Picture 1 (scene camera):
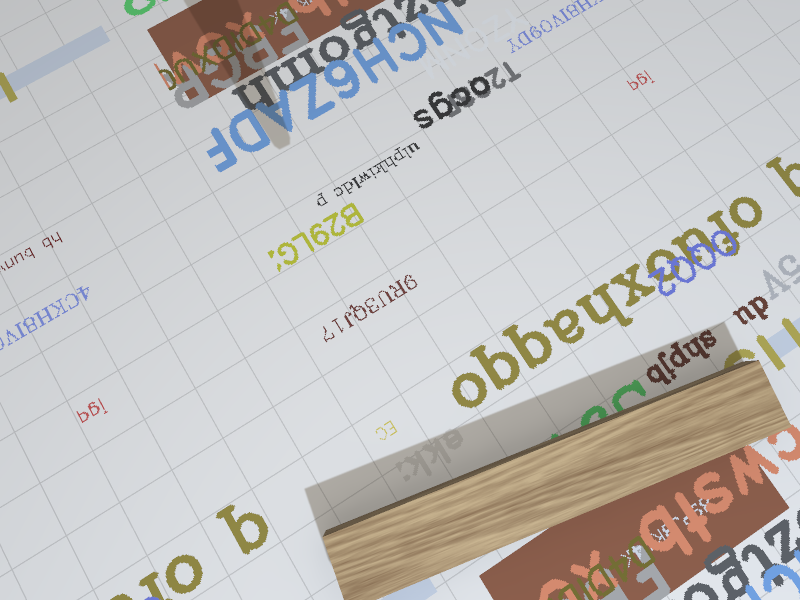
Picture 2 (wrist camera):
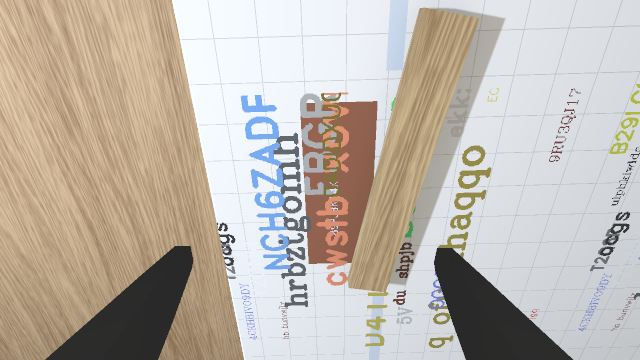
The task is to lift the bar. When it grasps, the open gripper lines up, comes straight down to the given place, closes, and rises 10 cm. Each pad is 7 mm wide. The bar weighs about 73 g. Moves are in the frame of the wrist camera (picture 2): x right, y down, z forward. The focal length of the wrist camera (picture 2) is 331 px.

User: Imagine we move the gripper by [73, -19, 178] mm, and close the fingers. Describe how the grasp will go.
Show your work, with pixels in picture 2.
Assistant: Open fingertips: [360, 183] and [448, 184]
Their height above the table: 6 mm
Way in: clear.
The fingers overlap it by 8 mm from their tips.
Width at the pads: 38 mm
Once gripped, the pads press on it about 5° from head-on.
Weight: about 73 g
Center of mass: [399, 175], 8 mm horizontally from the middle of where it's gripped
The pads can hold that.
Answer: It's held firmly, and lifts cleanly.

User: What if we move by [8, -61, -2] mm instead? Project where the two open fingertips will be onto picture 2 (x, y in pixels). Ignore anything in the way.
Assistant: [214, 49] and [463, 53]

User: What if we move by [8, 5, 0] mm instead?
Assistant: [218, 270] and [461, 272]

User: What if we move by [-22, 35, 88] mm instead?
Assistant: [213, 281] and [343, 282]

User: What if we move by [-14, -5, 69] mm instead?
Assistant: [216, 212] and [360, 214]
